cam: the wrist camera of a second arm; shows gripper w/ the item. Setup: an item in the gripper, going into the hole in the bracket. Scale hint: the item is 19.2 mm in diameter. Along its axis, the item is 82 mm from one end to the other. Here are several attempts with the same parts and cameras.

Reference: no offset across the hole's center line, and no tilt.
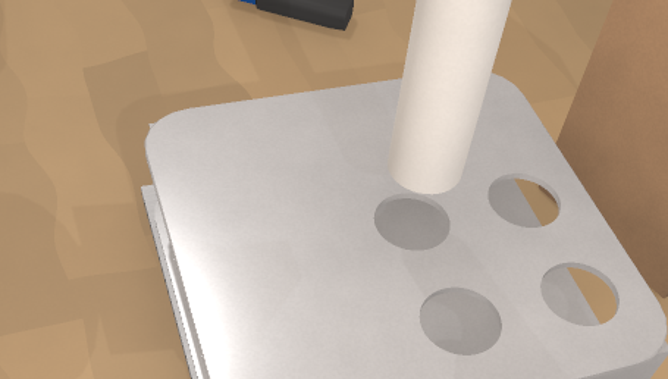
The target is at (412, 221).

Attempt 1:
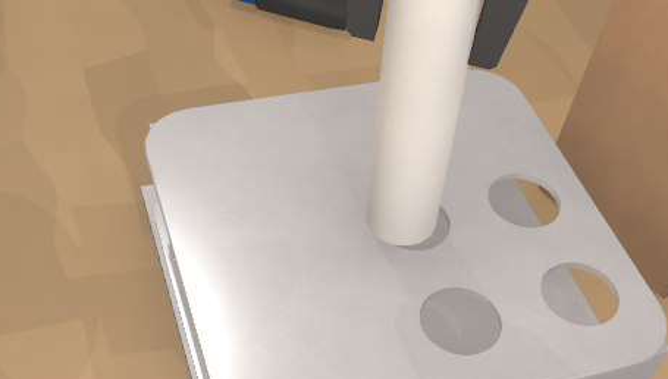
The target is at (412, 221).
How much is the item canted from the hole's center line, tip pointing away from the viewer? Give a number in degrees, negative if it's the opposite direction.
0
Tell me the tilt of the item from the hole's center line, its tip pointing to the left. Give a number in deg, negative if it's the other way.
-3
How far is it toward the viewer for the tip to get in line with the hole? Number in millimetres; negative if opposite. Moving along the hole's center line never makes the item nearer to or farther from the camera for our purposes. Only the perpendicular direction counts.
-0.7
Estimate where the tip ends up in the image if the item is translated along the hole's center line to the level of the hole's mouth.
(400, 220)
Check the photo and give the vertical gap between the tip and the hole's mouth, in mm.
0.6 mm

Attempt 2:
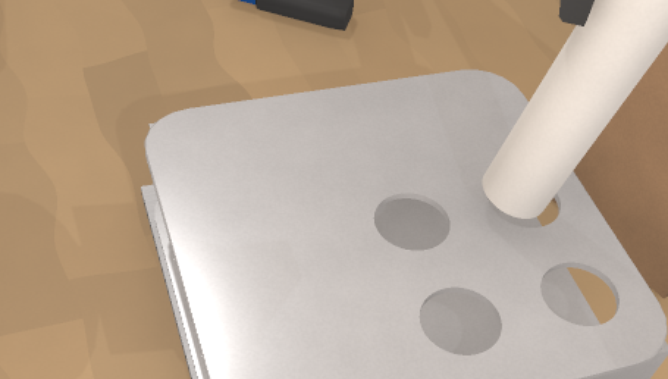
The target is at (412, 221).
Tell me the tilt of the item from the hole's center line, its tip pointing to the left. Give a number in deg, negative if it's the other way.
12
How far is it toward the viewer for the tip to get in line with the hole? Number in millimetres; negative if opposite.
15.8
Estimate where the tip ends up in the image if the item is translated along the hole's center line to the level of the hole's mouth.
(508, 206)
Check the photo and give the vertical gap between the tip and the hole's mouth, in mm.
5.6 mm

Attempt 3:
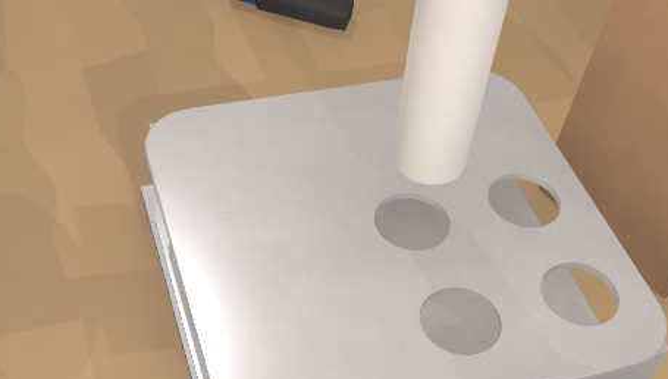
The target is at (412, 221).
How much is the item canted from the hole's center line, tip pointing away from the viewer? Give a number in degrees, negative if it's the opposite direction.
1
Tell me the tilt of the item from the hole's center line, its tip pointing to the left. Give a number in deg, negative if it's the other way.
-1
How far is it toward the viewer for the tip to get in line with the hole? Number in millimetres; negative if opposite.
4.6
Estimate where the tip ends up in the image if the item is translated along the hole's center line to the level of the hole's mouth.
(416, 209)
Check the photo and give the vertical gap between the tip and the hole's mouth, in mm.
19.4 mm

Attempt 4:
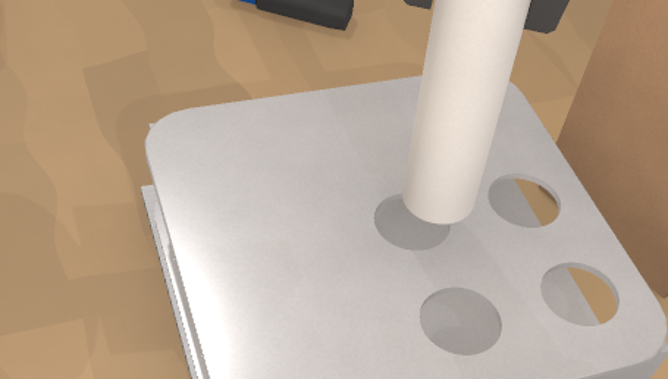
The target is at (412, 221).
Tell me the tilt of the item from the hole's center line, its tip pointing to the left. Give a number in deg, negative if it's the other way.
-1
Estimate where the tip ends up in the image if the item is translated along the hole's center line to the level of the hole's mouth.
(431, 225)
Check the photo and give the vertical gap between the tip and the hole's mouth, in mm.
10.9 mm

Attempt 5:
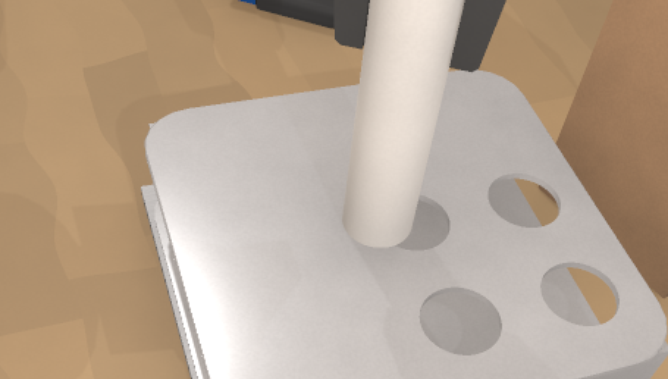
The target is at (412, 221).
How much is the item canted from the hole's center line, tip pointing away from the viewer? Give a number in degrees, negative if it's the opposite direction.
0
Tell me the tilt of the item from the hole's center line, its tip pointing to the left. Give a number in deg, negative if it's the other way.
0
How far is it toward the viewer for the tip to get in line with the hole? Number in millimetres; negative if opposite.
-2.7
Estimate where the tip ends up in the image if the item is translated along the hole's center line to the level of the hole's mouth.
(377, 221)
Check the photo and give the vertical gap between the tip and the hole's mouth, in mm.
0.2 mm

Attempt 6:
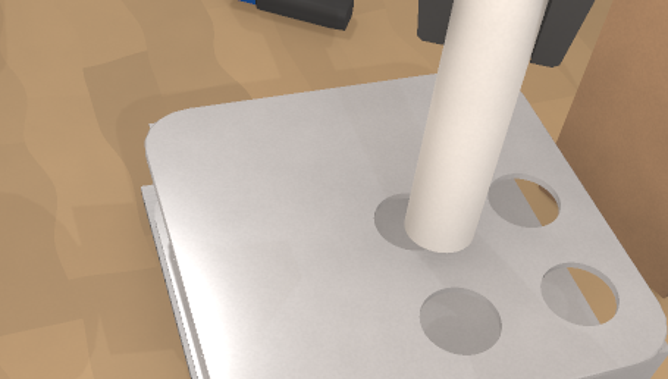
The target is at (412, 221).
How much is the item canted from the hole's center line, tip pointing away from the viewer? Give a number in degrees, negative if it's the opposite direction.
-5
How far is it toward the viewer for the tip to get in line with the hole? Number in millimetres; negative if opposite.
-1.7
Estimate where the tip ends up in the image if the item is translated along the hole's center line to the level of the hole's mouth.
(438, 232)
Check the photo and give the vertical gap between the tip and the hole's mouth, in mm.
1.6 mm

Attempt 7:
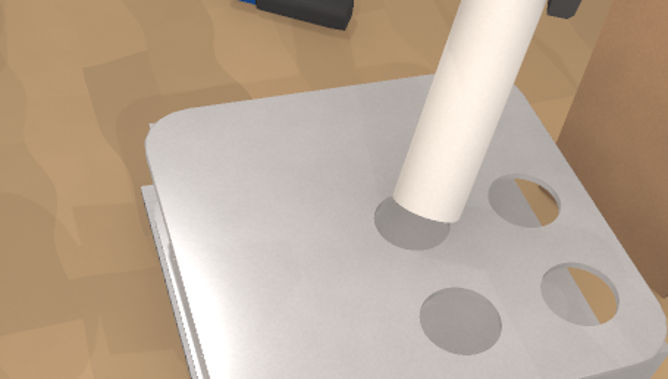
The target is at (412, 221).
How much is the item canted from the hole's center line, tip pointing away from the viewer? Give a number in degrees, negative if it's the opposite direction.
-28
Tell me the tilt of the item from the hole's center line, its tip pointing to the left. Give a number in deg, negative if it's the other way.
7
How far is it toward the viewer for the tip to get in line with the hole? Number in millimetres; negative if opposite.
1.9
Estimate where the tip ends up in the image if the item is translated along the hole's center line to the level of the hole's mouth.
(423, 218)
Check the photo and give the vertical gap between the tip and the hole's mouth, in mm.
4.8 mm
